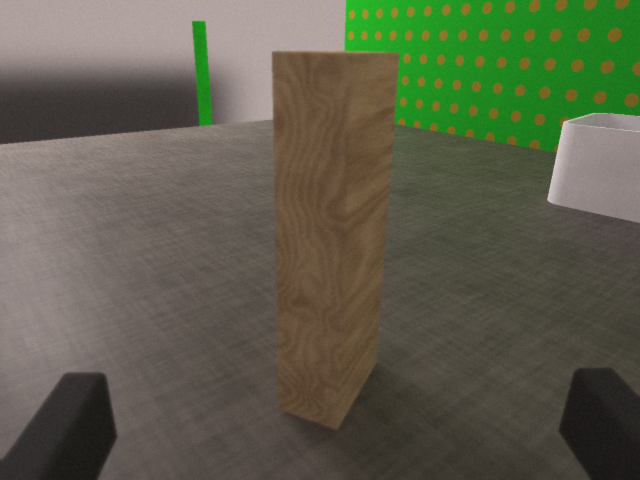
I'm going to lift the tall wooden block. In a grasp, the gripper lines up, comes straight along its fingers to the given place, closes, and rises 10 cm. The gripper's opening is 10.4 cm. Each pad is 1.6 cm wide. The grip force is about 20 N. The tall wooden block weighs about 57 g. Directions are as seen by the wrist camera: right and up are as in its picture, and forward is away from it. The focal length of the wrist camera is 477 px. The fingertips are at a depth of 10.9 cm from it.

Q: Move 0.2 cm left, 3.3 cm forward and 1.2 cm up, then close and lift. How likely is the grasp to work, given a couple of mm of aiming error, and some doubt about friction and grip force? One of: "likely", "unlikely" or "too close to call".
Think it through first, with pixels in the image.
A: Open fingertips: [155, 324] and [504, 323]
Their height above the table: 3.8 cm
Way in: clear.
The fingers overlap it by 0.3 cm from their tips.
They meet a corner or a slope.
That's too steep for friction to hold.
Answer: unlikely

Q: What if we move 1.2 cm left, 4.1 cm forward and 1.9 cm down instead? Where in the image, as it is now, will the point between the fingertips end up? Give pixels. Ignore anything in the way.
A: [299, 420]

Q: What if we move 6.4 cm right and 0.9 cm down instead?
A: [621, 443]
